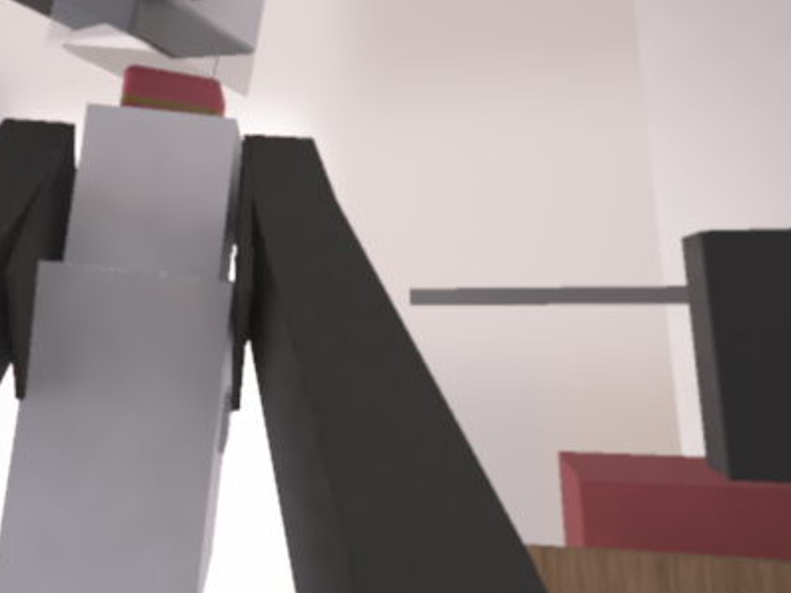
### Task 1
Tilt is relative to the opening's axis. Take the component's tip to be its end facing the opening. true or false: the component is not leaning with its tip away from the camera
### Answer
true

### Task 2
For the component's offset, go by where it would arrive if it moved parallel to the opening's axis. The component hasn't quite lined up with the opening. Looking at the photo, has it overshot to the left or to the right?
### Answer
It has overshot to the right.

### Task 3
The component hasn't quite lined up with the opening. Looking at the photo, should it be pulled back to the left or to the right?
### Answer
It should be pulled back to the left.

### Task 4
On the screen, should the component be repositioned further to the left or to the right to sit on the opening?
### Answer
It should be repositioned further to the left.

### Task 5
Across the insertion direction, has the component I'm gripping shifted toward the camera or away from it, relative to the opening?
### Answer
It has shifted toward the camera.

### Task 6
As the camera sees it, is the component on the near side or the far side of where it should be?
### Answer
the near side

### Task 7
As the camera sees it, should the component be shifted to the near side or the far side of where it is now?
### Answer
the far side

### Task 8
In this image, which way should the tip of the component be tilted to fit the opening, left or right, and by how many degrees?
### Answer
Right, 4.0 degrees

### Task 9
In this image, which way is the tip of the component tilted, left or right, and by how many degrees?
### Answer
Left, 4.0 degrees

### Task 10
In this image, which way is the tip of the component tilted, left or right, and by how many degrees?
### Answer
Left, 4.0 degrees
